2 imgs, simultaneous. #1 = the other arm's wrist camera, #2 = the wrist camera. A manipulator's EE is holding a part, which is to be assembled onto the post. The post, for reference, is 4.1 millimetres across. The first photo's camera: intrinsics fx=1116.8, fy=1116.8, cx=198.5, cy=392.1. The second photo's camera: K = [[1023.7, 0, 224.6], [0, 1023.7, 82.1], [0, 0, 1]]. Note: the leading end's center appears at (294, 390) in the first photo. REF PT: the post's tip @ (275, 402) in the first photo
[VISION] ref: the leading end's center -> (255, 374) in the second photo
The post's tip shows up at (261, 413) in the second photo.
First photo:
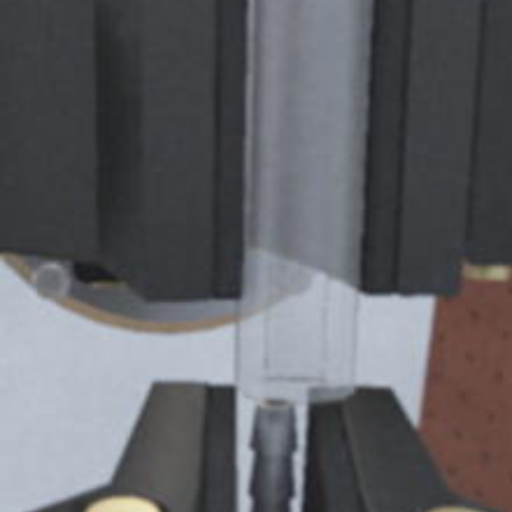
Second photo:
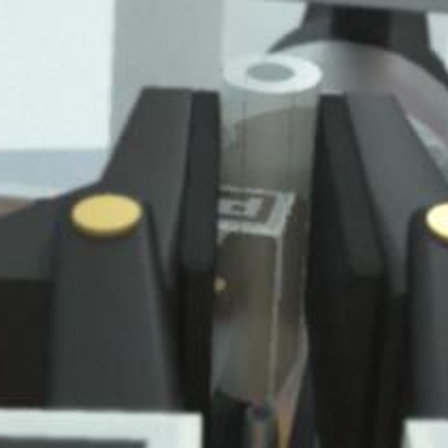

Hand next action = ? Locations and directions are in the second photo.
Swing the part's rear end 2° to the far side, pivoting on its leading end. Move the part 0.8 mm right and 3.5 mm to the near side. Then push it straight on.
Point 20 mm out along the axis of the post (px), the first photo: (286, 154)
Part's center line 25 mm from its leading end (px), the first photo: (304, 58)
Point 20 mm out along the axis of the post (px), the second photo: (268, 242)
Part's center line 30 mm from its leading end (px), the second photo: (268, 116)
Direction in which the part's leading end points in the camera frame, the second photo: [-0.03, 0.92, 0.39]
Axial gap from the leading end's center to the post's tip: 2.1 mm
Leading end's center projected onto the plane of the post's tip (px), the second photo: (255, 391)
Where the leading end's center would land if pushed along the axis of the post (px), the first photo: (292, 415)
